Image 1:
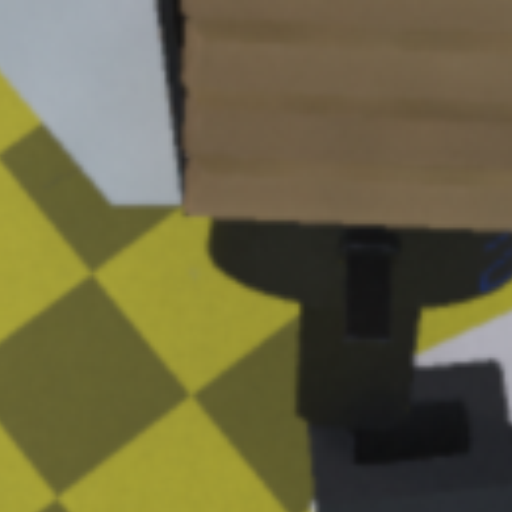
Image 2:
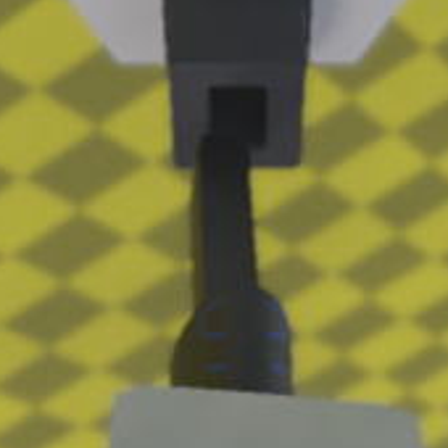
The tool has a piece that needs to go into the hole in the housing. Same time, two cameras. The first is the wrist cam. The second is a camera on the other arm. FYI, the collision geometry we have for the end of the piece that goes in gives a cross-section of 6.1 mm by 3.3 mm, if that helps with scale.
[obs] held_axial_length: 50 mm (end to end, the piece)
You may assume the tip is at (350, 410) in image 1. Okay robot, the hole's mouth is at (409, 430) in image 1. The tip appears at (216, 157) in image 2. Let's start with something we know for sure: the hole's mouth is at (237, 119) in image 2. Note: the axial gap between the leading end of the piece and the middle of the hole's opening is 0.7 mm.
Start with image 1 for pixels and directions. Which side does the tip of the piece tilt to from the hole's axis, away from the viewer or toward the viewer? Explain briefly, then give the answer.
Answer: If it were straight, the piece would be seen about 33° from end-on
It's seen about 31° from end-on
Its rear end leans 33 - 31 = 2° toward the viewer, so its tip points away from the viewer
Answer: Away
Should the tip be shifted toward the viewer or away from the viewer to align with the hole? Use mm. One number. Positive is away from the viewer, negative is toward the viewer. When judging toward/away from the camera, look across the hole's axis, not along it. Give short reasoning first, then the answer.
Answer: Image 1: tip at (350, 410), hole at (409, 430)
Image 2: tip at (216, 157), hole at (237, 119)
Let g be the gap along the axis, d the offset away from image 1's camera, and s the offset to the right in image 1
s ≈ -3.2 mm
In image 1 it looks 1.3 mm out along the axis: 0.54 g + 0.84 d + 0.02 s = 1.3
In image 2 it looks 2.4 mm out along the axis: 0.81 g - 0.02 d - 0.58 s = 2.4
Solving: g = 0.7 mm, d = 1.2 mm
Answer: -1.2
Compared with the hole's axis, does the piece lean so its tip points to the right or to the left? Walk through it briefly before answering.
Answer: Tip at (350, 410)
30 mm back along its center line: (381, 71)
If it were straight, that would be at (317, 47)
The difference has a component of 61.9 px to the right
At about 22.11 px/mm, that's 61.9 / 22.11 = 2.8 mm
Its rear end leans asin(2.8 / 30) = 5° that way, so its tip points to the left
Answer: Left
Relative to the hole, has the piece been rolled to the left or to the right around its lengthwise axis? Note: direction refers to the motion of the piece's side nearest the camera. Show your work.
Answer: Across its tip, its midline runs from (311, 408) to (389, 412)
Matched to the hole, that would run from (311, 412) to (388, 408)
So it's rolled about 7° to the left
Answer: Left
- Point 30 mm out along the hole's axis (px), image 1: (390, 71)
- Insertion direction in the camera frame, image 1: [0.04, 0.62, 0.79]
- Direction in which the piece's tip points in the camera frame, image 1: [-0.06, 0.58, 0.81]
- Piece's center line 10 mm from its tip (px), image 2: (224, 287)
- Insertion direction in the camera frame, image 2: [0.00, -0.80, 0.60]
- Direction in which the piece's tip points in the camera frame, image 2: [-0.06, -0.74, 0.67]
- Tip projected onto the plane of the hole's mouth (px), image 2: (216, 148)
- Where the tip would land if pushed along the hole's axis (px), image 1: (350, 417)
